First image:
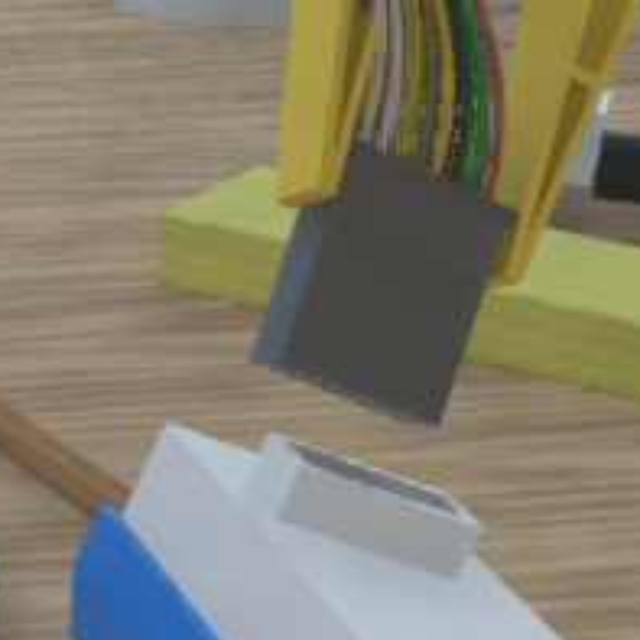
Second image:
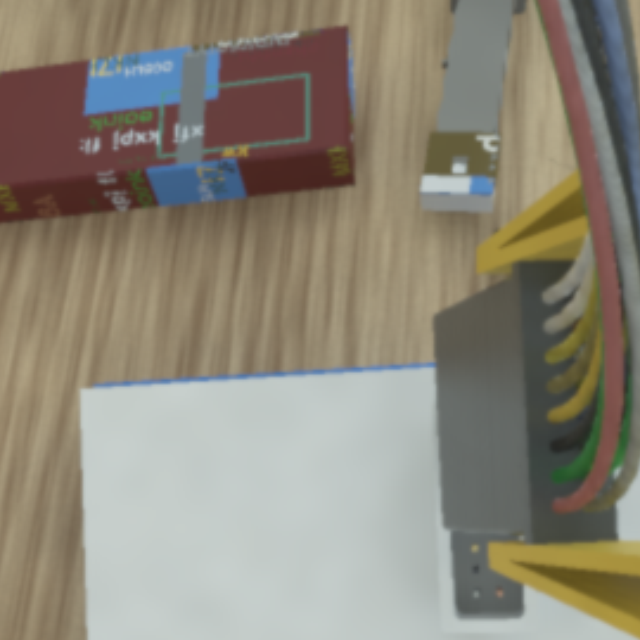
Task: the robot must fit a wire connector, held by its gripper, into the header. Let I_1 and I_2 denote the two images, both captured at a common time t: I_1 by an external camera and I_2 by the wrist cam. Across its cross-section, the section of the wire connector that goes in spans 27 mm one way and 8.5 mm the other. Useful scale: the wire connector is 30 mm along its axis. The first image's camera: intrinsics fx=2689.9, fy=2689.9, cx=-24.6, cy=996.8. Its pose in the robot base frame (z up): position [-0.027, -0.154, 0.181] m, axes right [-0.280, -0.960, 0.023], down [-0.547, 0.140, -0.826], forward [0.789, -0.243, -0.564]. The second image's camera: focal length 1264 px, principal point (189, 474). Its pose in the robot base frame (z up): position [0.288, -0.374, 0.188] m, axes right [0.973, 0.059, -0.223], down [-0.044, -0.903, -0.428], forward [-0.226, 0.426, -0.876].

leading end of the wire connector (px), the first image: (344, 394)
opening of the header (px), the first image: (377, 480)
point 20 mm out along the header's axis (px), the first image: (446, 346)
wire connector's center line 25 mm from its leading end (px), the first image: (405, 211)
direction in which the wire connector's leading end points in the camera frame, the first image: [-0.31, 0.94, 0.12]
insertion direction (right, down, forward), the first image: [-0.40, 0.81, 0.42]
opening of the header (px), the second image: (484, 513)
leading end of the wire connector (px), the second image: (469, 420)
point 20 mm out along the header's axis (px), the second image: (484, 512)
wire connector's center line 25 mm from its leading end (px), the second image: (549, 404)
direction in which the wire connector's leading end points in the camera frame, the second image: [-0.11, 0.02, 0.99]
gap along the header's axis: 9.6 mm
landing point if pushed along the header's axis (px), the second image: (470, 426)
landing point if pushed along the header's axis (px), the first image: (311, 459)
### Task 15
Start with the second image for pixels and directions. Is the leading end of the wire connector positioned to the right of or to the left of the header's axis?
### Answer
left
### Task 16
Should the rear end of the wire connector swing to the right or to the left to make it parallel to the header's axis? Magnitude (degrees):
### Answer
left, 19.5°
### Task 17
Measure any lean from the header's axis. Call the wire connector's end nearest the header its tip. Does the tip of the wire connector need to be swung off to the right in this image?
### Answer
Yes.
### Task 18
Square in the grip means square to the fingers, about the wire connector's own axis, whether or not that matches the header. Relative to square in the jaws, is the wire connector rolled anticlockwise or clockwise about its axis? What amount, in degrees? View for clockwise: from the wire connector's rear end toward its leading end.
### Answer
clockwise, 0.1°
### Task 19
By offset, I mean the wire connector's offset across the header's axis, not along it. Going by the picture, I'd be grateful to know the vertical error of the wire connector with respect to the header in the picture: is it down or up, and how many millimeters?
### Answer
Up, 11.5 mm
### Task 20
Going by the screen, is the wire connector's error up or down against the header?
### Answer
The error is up on the screen.
